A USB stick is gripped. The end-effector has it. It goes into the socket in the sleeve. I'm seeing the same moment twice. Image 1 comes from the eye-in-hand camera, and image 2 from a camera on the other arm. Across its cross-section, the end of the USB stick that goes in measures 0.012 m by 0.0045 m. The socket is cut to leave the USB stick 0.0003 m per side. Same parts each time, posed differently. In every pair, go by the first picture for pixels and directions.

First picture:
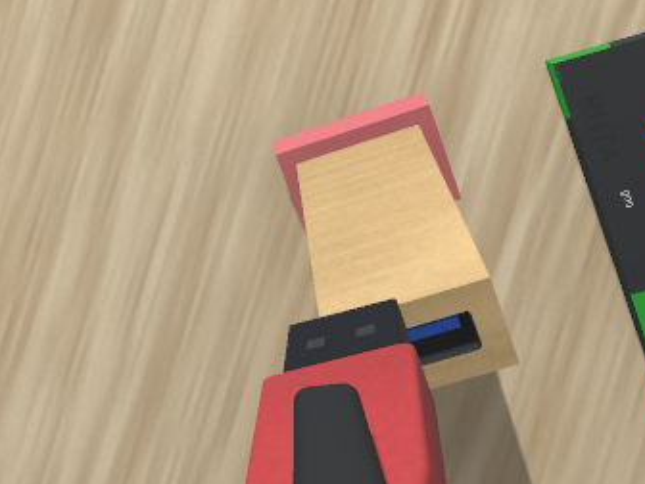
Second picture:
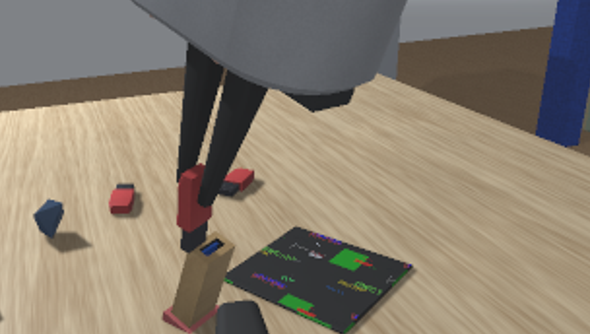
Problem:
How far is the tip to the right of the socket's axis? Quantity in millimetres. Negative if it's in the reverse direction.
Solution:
-7.1
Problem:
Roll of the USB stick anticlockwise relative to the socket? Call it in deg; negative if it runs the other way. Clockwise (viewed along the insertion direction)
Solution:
0
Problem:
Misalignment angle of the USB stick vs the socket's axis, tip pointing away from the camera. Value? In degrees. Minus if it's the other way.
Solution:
9
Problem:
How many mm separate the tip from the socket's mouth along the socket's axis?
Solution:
0.9 mm

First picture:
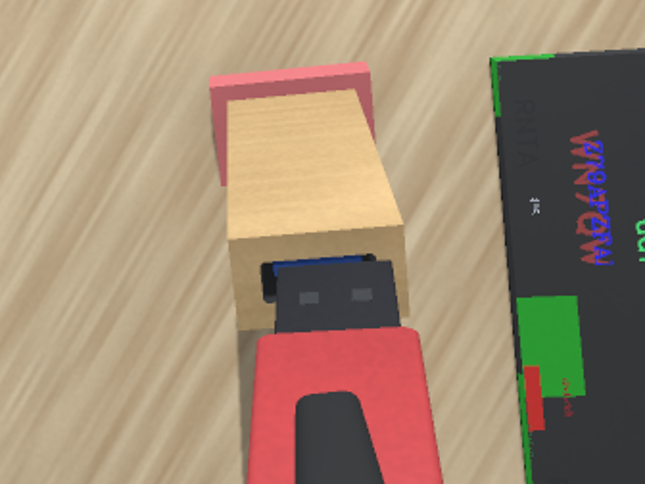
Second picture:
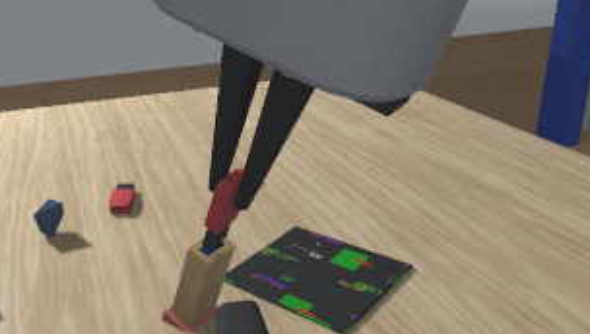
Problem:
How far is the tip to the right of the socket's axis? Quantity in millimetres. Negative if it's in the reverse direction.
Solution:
1.8
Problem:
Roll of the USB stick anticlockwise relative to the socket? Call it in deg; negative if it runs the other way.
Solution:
2
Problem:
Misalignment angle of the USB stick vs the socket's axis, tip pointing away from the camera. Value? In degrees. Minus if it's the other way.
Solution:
-4
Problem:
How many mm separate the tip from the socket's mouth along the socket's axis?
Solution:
1.8 mm
